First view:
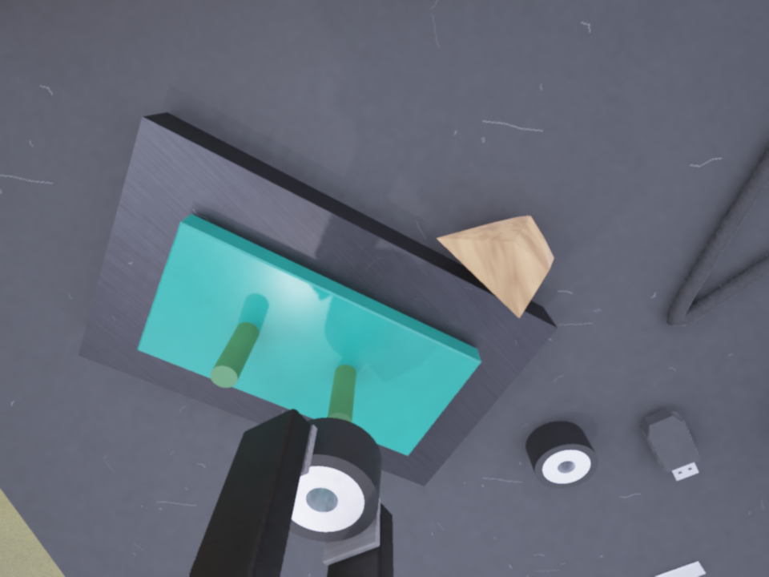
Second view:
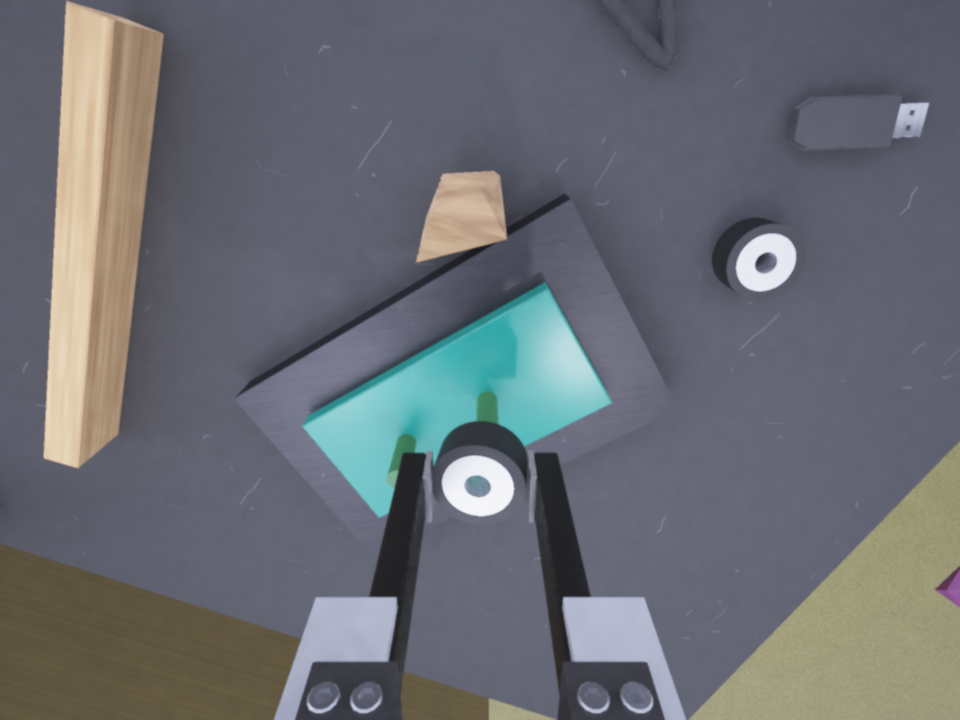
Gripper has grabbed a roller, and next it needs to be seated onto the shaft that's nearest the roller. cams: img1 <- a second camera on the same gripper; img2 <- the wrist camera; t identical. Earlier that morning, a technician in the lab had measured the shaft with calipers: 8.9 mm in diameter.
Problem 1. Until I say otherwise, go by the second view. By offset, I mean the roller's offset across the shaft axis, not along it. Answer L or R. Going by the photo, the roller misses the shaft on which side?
L
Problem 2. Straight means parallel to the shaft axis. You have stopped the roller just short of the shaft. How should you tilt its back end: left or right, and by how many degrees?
Right, 7°
